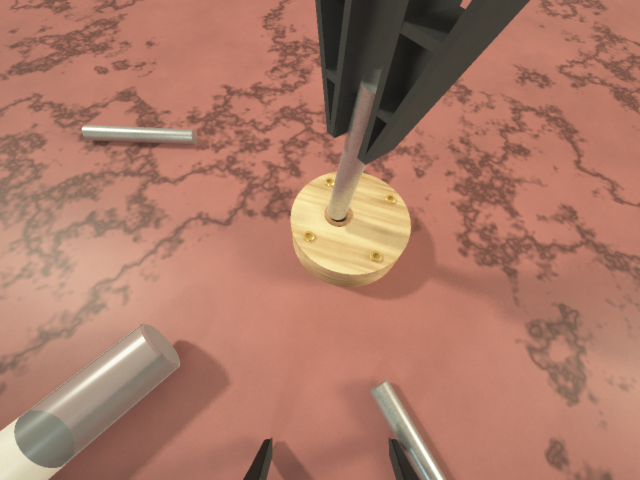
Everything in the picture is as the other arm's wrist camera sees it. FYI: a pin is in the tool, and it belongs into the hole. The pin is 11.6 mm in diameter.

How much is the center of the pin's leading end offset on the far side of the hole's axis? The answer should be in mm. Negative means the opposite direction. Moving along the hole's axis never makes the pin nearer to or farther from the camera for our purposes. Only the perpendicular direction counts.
-4.8

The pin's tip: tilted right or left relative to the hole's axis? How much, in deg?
Left, 5°

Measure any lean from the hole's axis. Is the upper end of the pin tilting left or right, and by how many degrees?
Right, 5 degrees

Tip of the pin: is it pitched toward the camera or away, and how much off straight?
Away, 4°

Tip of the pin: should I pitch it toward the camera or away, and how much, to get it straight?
Toward, 4°
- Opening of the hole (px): (338, 213)
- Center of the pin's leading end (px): (336, 211)
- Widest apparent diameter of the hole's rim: 19 px
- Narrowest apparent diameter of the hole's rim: 16 px
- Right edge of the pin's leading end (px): (346, 213)
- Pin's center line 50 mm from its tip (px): (355, 154)
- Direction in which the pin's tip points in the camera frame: [-0.10, 0.39, 0.92]
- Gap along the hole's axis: 9.6 mm
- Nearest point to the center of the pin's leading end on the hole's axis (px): (340, 204)
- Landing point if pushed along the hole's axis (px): (335, 219)
